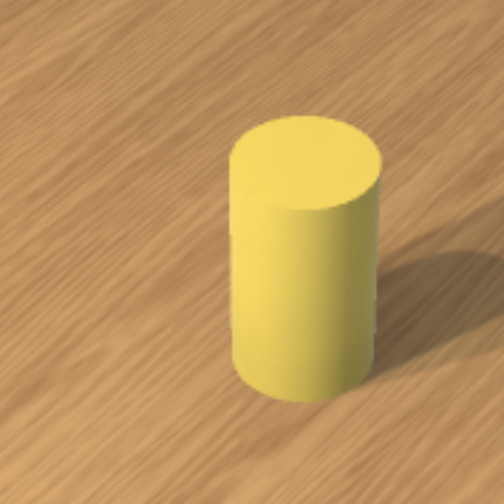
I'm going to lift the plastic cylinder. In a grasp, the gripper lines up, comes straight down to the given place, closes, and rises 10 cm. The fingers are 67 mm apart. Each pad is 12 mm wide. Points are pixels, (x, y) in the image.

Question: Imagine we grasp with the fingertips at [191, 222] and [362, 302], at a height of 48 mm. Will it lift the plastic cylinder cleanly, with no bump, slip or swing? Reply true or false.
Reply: true
